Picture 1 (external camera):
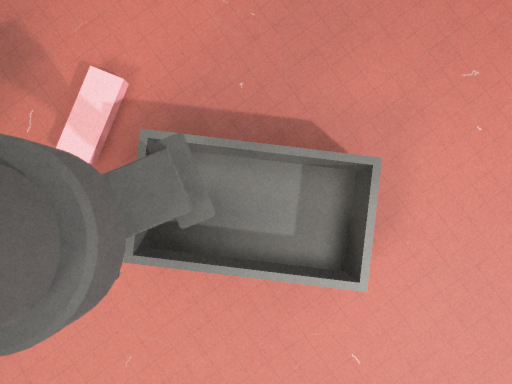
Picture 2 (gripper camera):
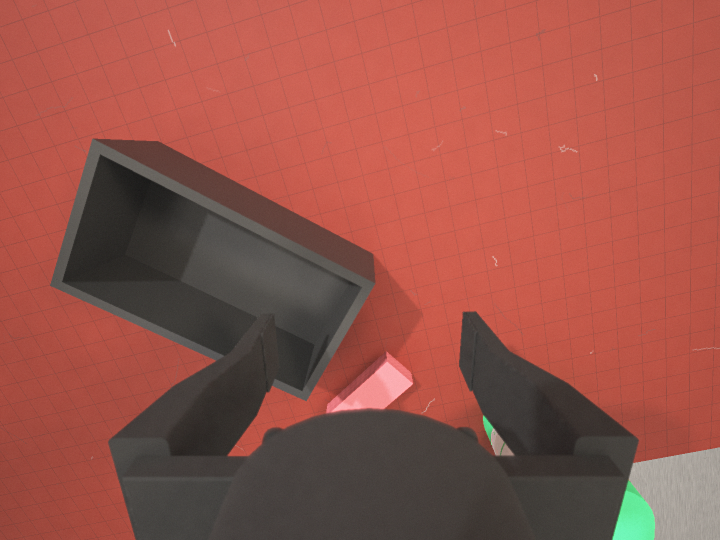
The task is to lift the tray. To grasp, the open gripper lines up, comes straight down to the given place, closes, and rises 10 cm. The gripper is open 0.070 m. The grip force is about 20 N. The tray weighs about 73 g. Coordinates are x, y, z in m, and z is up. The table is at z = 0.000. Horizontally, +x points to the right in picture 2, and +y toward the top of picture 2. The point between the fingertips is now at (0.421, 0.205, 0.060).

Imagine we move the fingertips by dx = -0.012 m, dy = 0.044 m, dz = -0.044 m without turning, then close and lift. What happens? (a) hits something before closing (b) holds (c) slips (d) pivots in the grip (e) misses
a
